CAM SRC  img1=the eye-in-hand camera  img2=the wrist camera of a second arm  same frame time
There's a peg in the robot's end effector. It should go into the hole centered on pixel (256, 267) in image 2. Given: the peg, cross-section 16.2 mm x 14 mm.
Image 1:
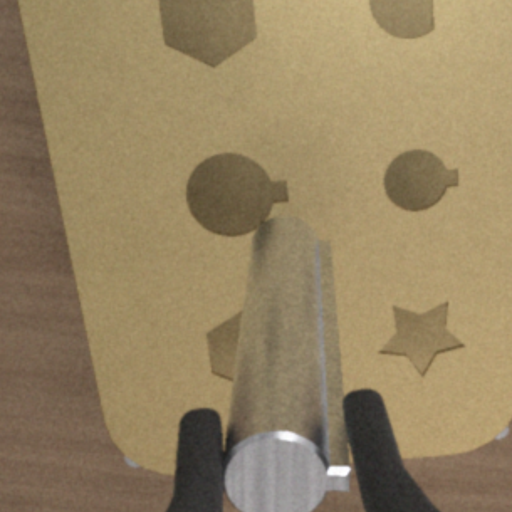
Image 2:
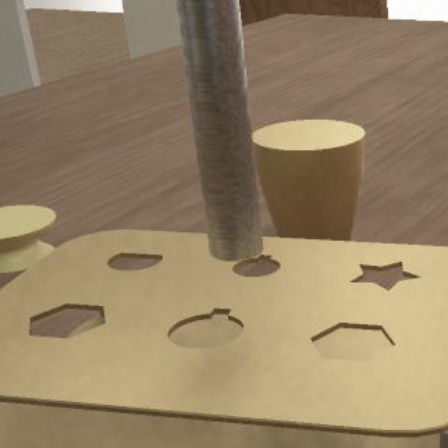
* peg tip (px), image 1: (285,246)
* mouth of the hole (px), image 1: (416,180)
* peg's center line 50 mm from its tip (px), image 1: (280,368)
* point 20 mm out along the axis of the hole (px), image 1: (428,211)
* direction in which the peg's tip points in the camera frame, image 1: [-0.03, -0.40, 0.92]
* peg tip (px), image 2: (236,252)
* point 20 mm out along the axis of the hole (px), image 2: (250,203)
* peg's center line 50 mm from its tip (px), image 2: (214,53)
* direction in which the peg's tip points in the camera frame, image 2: [0.02, 0.87, 0.49]
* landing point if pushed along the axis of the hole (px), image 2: (243,311)
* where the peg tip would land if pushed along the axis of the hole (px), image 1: (286,217)
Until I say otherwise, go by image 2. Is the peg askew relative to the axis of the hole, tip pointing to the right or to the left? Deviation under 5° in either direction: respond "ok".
ok
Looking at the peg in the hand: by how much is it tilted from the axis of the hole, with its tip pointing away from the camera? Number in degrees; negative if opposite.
0
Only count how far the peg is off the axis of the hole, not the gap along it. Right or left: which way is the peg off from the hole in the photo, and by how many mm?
Left, 5.0 mm
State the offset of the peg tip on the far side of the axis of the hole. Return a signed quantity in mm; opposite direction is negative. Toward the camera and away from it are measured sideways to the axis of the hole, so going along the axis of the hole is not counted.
-29.5
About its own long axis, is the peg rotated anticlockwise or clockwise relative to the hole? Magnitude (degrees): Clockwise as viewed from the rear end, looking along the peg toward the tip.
clockwise, 7°
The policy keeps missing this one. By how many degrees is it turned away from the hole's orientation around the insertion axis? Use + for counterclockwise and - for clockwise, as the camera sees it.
-7°
